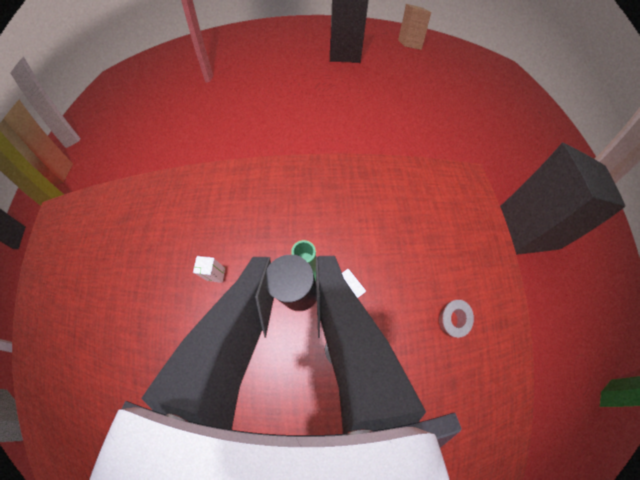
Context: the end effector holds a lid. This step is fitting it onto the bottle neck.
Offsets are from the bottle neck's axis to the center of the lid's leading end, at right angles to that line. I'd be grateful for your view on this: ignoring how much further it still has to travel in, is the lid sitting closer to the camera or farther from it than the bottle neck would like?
closer
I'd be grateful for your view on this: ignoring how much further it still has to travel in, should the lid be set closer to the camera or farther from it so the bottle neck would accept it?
farther
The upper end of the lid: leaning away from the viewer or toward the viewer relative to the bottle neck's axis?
away
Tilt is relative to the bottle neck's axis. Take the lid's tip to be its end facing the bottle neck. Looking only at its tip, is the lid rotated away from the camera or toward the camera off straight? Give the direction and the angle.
Toward the camera, 2°
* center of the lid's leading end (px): (299, 293)
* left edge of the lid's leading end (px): (281, 297)
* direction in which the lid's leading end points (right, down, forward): [0.07, 0.42, 0.91]
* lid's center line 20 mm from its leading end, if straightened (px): (296, 284)
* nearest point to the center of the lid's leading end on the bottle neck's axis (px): (303, 249)
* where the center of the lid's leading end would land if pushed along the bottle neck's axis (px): (299, 293)
